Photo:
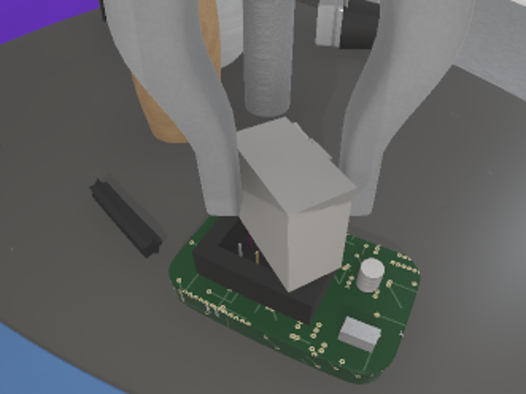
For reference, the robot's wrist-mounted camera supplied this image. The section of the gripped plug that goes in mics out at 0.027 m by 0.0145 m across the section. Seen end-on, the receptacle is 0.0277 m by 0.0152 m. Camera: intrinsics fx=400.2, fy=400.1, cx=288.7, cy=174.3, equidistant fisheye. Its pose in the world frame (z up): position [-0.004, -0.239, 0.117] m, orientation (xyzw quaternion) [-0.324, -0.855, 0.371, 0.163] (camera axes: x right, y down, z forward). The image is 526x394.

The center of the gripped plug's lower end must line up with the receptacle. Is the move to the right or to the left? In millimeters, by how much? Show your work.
Bottom at [287, 241], receptacle at [270, 245]
Gap along the axis ≈ 15.0 mm
Pushed straight in, it lands at [285, 274]
Its miss has a component of 15.6 px to the right
Scale that way ≈ 3.47 px/mm
Offset = 15.6 / 3.47 = 4.5 mm
Answer: left, 4.5 mm
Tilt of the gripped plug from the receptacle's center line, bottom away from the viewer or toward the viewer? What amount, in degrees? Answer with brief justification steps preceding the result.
If it were straight, the gripped plug would be seen about 38° from end-on
It's seen about 39° from end-on
Its back end leans 39 - 38 = 1° away from the viewer, so its bottom points toward the viewer
Answer: toward, 1 degree
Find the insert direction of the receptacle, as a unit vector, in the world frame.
[0.00, 0.00, -1.00]
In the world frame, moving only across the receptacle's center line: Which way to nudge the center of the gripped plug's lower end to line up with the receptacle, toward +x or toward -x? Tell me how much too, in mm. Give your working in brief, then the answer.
Move to the right ≈ -4.5 mm, along [-0.73, 0.68, 0.00]
Move away from the viewer ≈ 10.2 mm, along [-0.68, -0.73, 0.00]
x: -4.5 × -0.73 + 10.2 × -0.68 = -3.7 mm
Answer: -x, 3.7 mm
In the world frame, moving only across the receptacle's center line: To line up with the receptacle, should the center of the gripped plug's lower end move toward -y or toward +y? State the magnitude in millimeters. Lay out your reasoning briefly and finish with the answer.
Move to the right ≈ -4.5 mm, along [-0.73, 0.68, 0.00]
Move away from the viewer ≈ 10.2 mm, along [-0.68, -0.73, 0.00]
y: -4.5 × 0.68 + 10.2 × -0.73 = -10.5 mm
Answer: -y, 10.5 mm
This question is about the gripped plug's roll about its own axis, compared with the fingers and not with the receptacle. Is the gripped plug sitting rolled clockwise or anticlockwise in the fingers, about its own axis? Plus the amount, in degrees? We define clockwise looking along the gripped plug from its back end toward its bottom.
anticlockwise, 29 degrees
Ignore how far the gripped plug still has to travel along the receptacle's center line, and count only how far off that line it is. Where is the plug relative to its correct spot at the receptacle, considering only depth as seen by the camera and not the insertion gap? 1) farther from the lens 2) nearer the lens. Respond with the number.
2
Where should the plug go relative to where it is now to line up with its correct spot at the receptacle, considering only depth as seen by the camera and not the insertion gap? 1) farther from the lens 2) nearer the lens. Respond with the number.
1
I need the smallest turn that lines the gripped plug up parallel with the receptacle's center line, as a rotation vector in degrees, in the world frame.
[-2, -1, 0]
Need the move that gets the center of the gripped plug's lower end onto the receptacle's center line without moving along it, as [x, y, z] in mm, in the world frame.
[-3.6, -10.5, 0.0]
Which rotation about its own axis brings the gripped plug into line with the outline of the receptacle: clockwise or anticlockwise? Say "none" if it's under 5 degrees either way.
anticlockwise
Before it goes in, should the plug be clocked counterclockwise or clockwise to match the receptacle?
counterclockwise
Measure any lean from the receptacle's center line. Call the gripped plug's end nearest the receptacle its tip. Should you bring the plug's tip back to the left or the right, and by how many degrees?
The left, 2°
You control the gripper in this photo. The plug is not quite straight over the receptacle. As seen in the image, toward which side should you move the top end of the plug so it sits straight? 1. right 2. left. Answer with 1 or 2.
1
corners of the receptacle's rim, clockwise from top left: [243, 212], [323, 244], [302, 282], [217, 245]
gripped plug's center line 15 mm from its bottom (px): [287, 199]
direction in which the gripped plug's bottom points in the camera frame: [0.00, 0.75, 0.66]
